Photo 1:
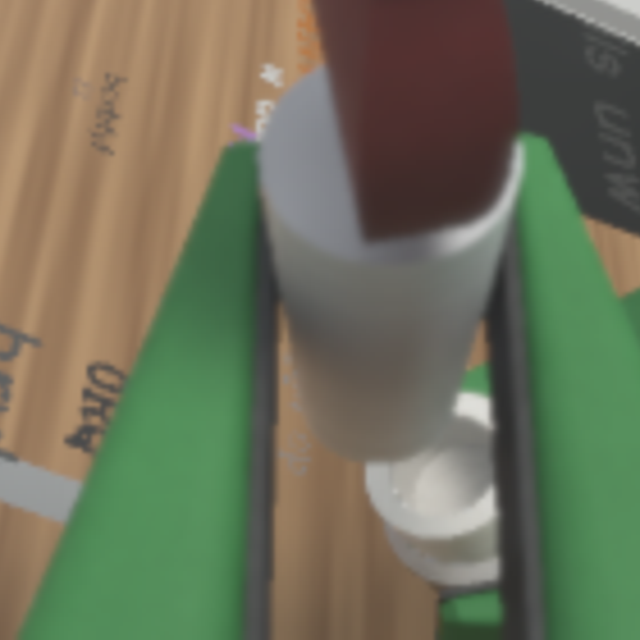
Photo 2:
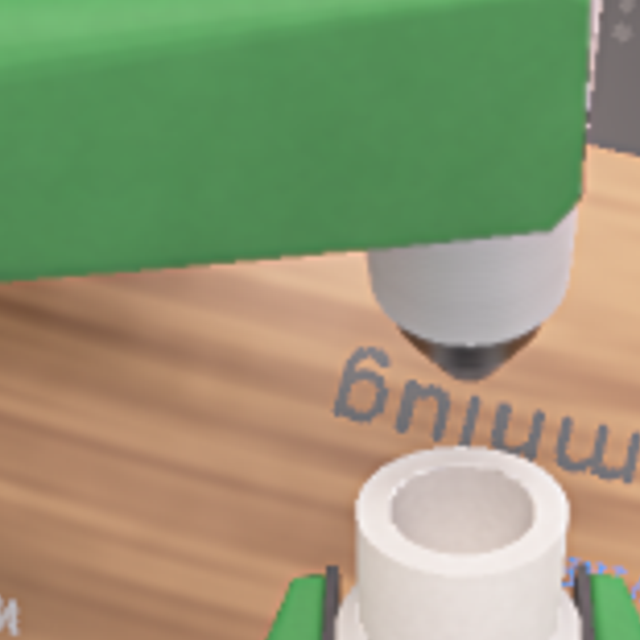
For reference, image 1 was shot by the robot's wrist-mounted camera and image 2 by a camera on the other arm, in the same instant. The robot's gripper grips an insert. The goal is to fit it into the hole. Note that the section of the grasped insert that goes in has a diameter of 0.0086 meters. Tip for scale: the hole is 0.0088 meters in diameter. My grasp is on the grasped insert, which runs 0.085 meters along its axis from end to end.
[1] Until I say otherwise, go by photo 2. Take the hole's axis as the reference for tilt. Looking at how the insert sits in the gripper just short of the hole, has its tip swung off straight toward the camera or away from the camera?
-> Its tip has swung 18° away from the camera.

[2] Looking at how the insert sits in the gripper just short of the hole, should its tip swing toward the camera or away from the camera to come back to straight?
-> Its tip should swing 18° toward the camera.

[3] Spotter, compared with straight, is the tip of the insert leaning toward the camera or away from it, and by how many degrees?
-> Away from the camera, 18°

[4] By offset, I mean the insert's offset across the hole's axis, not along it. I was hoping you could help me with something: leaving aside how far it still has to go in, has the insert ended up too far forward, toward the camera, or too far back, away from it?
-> back

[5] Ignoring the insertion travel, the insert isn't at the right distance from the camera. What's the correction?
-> Bring it closer to the camera.
